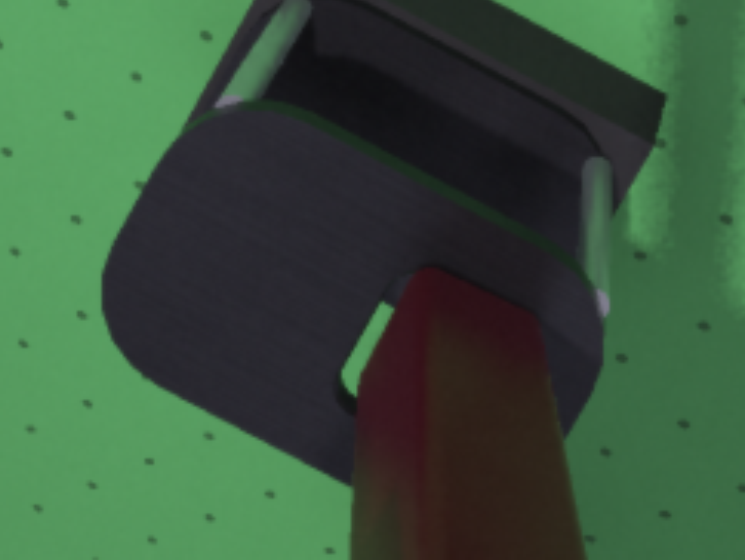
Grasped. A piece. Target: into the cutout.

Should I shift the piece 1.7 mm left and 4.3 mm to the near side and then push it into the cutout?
Not yet. That move goes the wrong way. Tilt the piece's back end 7.1° left and 6.3° to the far side, pivoting on its leading end. Shift the piece 1.7 mm left and 4.3 mm to the far side. Then guide it straight in.
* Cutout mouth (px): (434, 369)
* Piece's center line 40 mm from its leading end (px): (461, 523)
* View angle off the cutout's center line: 31.2°
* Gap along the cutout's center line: 3.5 mm
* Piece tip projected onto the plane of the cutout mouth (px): (452, 343)
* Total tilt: 9.5°
